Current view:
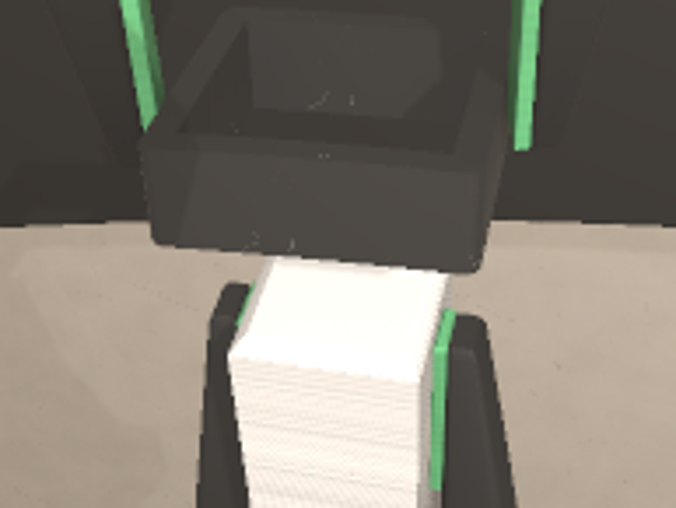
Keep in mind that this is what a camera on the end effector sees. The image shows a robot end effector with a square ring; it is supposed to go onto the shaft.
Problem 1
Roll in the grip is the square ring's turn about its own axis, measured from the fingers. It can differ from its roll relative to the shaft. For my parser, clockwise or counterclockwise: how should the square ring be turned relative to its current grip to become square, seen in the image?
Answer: counterclockwise
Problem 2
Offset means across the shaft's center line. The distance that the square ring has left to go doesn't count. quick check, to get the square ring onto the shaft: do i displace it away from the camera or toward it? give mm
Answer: toward the camera, 2.7 mm
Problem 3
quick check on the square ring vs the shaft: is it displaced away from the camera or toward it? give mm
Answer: away from the camera, 2.7 mm
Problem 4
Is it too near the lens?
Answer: No
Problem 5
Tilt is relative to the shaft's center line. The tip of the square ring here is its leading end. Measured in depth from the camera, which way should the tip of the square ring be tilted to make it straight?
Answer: Away from the camera
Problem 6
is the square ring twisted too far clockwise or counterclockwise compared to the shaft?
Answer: counterclockwise
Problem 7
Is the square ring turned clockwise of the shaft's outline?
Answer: No.
